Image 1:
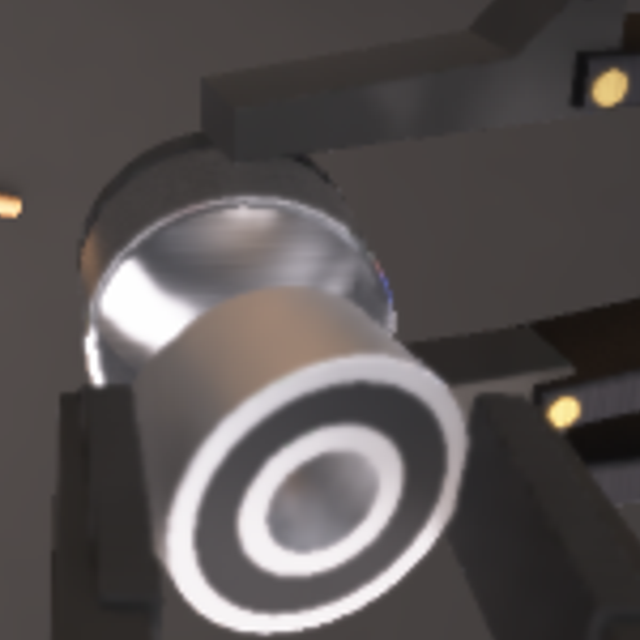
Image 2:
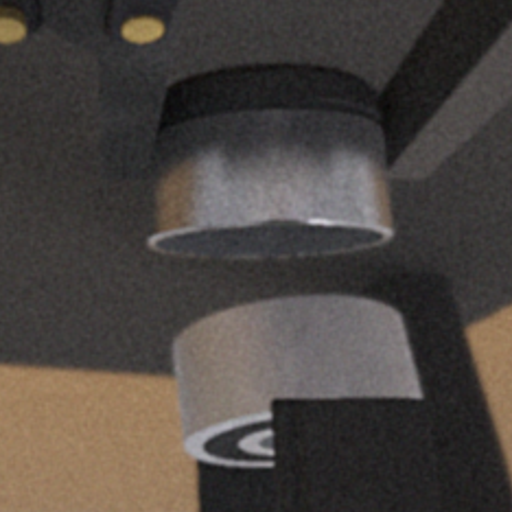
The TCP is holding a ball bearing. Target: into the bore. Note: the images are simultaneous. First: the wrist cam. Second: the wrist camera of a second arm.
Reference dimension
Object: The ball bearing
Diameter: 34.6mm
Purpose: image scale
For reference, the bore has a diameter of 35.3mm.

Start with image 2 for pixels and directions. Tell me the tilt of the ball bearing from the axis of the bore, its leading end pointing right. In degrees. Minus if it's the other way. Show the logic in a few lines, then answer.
Leading end at (284, 339)
10 mm back along its center line: (296, 403)
If it were straight, that would be at (289, 406)
The difference has a component of 7.7 px right
At about 6.88 px/mm, that's 7.7 / 6.88 = 1.1 mm
Its back end leans asin(1.1 / 10) = 6° that way, so its leading end points left
Final answer: -6
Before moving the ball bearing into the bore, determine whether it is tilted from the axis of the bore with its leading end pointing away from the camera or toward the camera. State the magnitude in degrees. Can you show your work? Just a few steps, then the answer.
If it were straight, the ball bearing would be seen about 88° from end-on
It's seen about 71° from end-on
Its back end leans 88 - 71 = 17° toward the camera, so its leading end points away from the camera
Final answer: away, 17 degrees
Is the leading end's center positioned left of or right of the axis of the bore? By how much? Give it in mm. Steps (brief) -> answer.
Leading end at (284, 339), bore at (266, 242)
Gap along the axis ≈ 15.0 mm
Pushed straight in, it lands at (279, 243)
Its miss has a component of 12.9 px right
Scale that way ≈ 6.48 px/mm
Offset = 12.9 / 6.48 = 2.0 mm
Final answer: right, 2.0 mm
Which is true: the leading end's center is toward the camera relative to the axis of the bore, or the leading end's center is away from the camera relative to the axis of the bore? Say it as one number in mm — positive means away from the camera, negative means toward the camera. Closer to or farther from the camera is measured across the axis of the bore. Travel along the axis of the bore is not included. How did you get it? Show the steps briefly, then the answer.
Image 2: leading end at (284, 339), bore at (266, 242)
Image 1: leading end at (255, 422), bore at (239, 339)
Let g be the gap along the axis, d the offset away from image 2's camera, and s the offset to the right in image 2
s ≈ 2.0 mm
In image 2 it looks 14.9 mm out along the axis: 0.99 g + 0.14 d = 14.9
In image 1 it looks -0.9 mm across the axis (right is positive): -1.0 d - 0.01 s = -0.9
Solving: g = 14.9 mm, d = 0.9 mm
Final answer: 0.9
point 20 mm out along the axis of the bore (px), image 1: (266, 431)
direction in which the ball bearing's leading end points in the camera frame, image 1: [-0.30, -0.44, 0.85]
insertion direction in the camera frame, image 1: [0.01, -0.44, 0.90]
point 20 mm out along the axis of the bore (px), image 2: (273, 372)
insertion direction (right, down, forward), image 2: [0.00, -0.97, 0.24]
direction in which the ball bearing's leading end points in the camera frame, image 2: [-0.04, -0.85, 0.52]
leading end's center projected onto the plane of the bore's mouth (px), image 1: (235, 354)
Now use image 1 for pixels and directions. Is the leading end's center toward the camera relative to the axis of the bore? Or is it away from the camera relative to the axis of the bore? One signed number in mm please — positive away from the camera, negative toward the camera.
2.0
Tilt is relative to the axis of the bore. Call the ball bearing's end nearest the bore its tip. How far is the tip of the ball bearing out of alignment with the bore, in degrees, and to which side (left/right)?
17 degrees, left
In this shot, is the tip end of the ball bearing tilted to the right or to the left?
It's tilted to the left.
